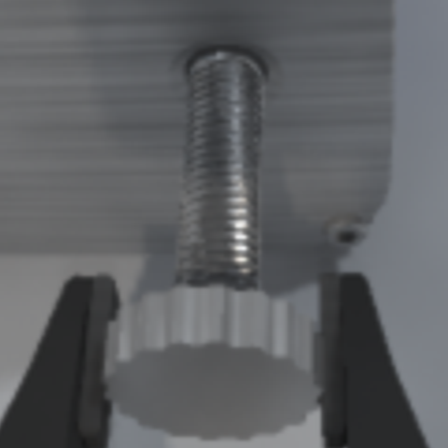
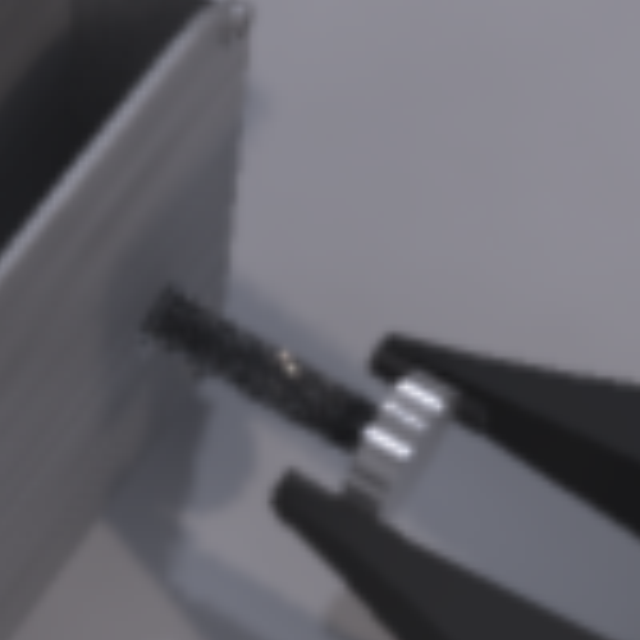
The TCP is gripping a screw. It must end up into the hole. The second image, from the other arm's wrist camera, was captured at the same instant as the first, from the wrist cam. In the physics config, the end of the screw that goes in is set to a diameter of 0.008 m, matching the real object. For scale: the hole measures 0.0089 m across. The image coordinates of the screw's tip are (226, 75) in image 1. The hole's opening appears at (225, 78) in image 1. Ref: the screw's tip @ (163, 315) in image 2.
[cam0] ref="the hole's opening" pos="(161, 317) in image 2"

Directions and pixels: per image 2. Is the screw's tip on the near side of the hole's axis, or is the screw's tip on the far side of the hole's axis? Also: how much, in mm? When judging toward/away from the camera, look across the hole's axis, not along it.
Near side, 0.6 mm

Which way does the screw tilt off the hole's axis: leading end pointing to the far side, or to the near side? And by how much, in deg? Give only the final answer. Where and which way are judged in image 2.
0°
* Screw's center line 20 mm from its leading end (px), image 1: (218, 234)
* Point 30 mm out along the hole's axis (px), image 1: (220, 326)
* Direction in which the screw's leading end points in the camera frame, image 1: [-0.04, -0.67, 0.74]
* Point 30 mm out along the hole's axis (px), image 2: (367, 431)
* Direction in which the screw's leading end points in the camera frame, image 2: [-0.82, -0.49, 0.28]
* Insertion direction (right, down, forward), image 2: [-0.83, -0.48, 0.28]
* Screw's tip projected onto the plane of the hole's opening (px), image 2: (162, 314)
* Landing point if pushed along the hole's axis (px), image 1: (226, 74)

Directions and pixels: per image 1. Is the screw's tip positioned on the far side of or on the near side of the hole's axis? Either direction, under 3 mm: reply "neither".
neither
